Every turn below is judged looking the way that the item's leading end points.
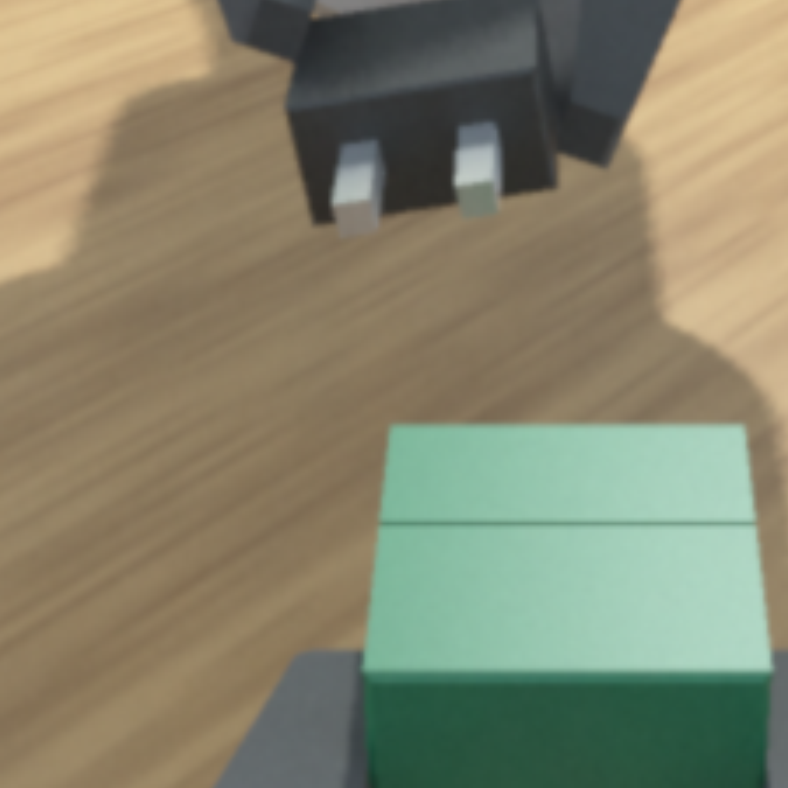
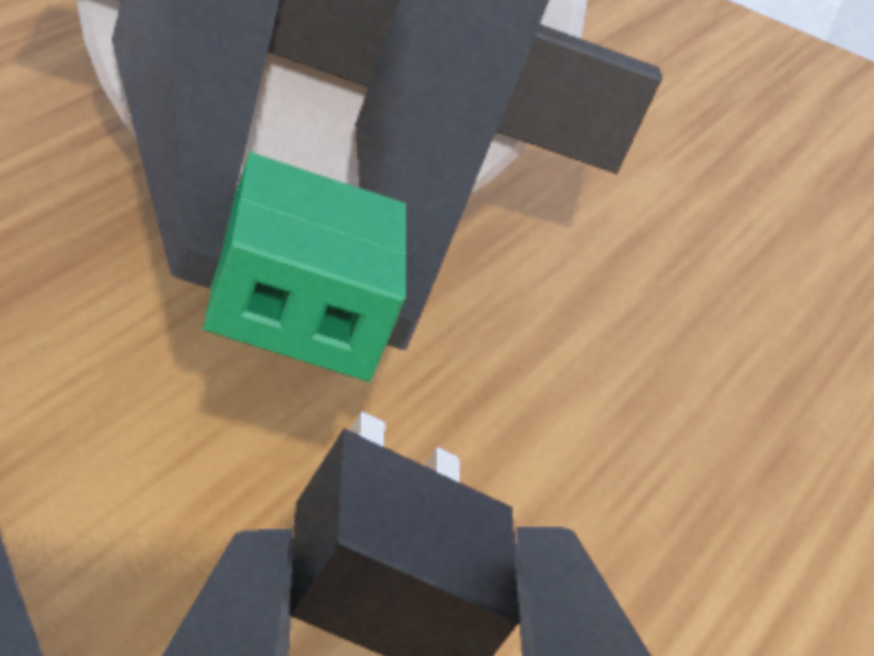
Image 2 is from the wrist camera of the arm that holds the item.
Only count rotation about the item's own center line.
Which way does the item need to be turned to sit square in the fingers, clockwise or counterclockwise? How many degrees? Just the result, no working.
Counterclockwise, 30°
